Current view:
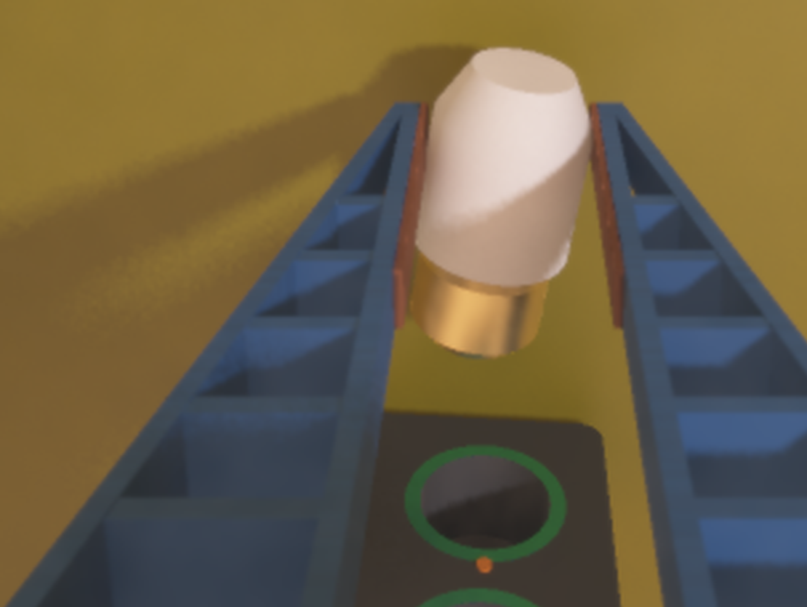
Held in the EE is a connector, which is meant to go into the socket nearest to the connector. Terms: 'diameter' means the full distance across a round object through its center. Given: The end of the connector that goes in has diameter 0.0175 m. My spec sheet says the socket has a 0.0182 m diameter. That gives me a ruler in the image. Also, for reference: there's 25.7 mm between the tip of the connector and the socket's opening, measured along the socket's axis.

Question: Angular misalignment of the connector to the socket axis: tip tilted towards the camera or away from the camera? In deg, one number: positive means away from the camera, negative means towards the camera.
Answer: 0

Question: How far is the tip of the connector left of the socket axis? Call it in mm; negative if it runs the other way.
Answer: 3.5

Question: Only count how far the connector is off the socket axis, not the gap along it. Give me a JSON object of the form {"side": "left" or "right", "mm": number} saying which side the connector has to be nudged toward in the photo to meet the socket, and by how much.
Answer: {"side": "right", "mm": 3.5}

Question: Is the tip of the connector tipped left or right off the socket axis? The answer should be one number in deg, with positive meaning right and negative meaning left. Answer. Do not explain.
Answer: -7

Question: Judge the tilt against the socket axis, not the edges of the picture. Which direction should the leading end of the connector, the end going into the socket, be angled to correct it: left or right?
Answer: right
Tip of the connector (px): [471, 330]
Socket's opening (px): [485, 500]
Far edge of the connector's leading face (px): [473, 304]
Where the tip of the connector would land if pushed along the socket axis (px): [460, 490]
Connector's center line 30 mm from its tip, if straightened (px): [484, 126]
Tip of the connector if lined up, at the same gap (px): [496, 339]
